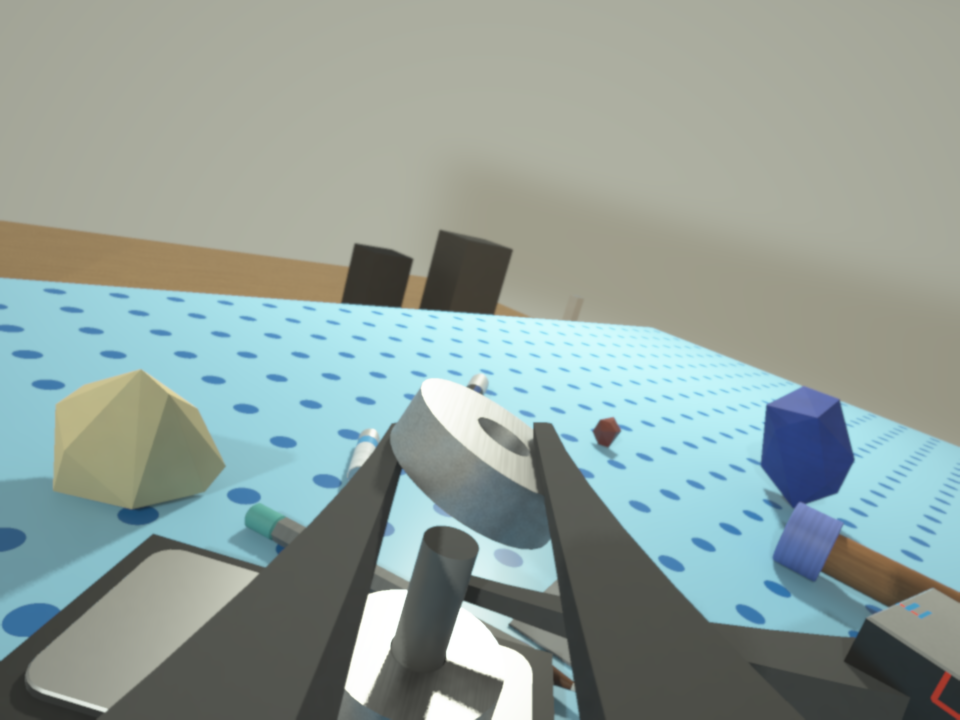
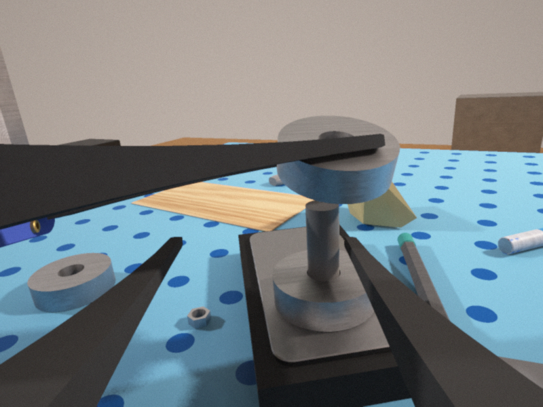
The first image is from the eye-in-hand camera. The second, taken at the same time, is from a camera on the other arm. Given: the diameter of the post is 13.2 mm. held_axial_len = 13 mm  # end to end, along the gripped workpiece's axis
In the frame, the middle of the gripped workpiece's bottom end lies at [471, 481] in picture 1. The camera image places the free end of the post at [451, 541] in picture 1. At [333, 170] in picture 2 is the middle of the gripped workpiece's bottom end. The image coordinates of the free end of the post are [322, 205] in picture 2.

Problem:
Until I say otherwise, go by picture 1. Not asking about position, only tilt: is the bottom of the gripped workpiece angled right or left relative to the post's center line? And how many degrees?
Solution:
Left, 18°

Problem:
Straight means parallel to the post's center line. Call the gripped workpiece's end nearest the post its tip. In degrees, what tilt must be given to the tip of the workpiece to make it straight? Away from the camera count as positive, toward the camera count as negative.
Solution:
+3°

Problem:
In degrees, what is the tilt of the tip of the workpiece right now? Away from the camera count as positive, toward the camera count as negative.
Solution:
-3°

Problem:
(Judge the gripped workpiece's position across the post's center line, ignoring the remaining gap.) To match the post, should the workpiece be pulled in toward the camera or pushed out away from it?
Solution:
Pulled in

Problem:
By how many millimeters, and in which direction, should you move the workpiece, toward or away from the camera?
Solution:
4.6 mm toward the camera
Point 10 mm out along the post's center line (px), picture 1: [463, 503]
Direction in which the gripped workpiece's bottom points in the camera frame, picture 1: [-0.55, 0.81, 0.20]
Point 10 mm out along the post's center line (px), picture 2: [321, 180]
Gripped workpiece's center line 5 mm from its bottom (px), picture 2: [334, 159]
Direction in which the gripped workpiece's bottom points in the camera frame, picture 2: [-0.02, 0.80, 0.60]
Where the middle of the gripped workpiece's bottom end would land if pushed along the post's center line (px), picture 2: [333, 204]
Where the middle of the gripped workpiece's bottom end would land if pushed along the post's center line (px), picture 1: [456, 532]
